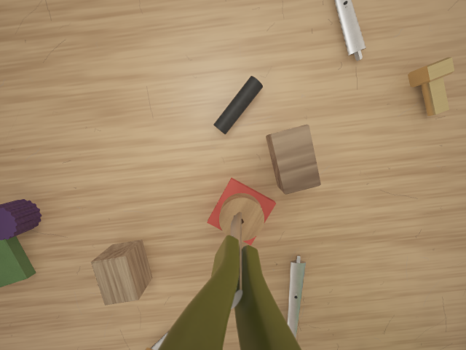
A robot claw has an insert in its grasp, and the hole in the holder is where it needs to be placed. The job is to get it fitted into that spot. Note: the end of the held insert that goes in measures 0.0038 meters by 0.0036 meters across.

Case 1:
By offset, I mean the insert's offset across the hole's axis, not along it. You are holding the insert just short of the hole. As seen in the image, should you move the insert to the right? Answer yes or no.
Yes
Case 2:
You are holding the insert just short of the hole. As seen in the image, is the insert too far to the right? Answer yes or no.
No
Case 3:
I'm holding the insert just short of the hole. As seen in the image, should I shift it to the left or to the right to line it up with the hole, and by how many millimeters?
To the right, 2.9 mm
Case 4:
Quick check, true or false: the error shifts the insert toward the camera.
True
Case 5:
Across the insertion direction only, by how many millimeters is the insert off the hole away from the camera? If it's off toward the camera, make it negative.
-3.1 mm
